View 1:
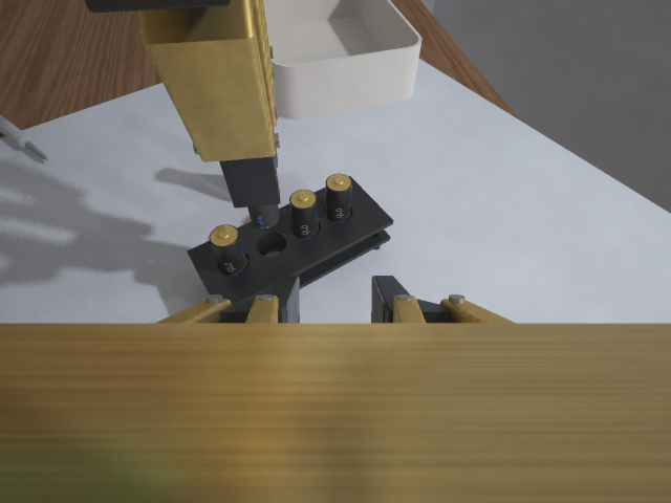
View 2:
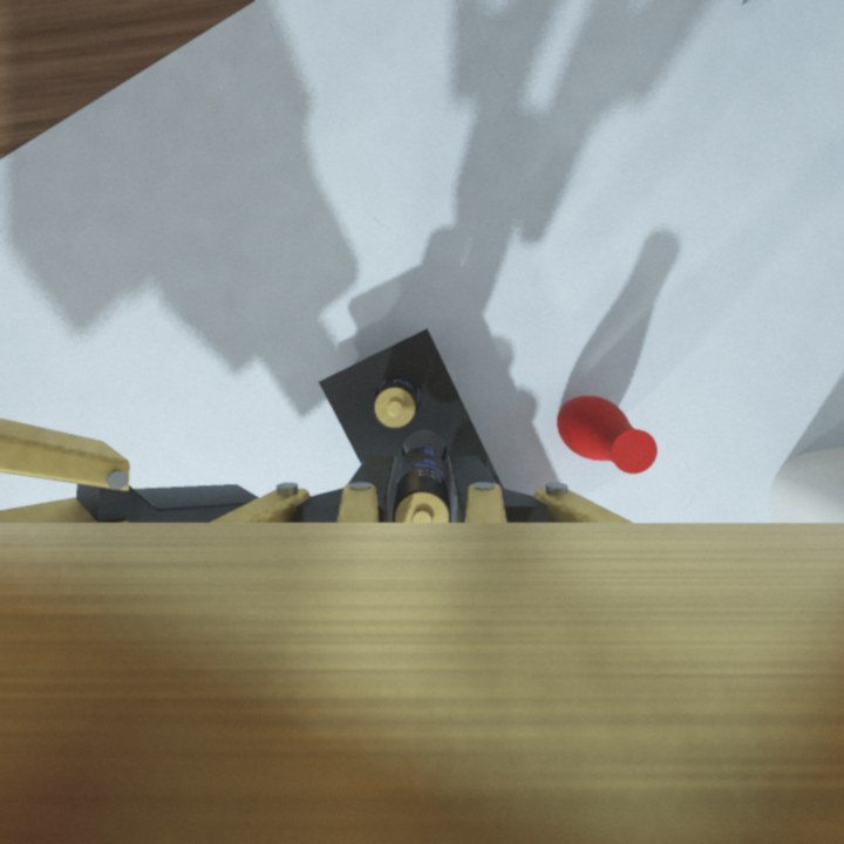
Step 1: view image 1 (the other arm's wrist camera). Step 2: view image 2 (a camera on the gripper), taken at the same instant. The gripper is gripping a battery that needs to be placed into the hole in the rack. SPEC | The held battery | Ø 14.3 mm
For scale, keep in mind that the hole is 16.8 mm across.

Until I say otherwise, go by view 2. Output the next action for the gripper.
It's lined up and straight, so slide it straight in.

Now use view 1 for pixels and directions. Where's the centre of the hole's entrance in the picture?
(270, 244)

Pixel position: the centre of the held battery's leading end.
(265, 218)

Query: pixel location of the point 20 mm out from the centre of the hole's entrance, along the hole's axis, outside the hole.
(265, 220)

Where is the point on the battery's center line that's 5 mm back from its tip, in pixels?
(263, 211)

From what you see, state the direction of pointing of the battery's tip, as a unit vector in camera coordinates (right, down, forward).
[0.00, 0.59, 0.81]

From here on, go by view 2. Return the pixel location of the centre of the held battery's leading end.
(422, 467)

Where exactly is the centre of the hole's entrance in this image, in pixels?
(424, 452)

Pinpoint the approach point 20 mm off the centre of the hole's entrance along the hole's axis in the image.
(424, 465)

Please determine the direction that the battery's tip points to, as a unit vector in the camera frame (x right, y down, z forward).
[0.00, -0.16, 0.99]

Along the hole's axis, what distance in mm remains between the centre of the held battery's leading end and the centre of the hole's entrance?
22.6 mm

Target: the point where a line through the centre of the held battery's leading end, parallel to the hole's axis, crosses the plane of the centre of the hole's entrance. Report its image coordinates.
(422, 452)

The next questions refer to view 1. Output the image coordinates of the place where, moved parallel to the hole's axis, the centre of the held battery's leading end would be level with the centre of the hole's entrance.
(271, 245)
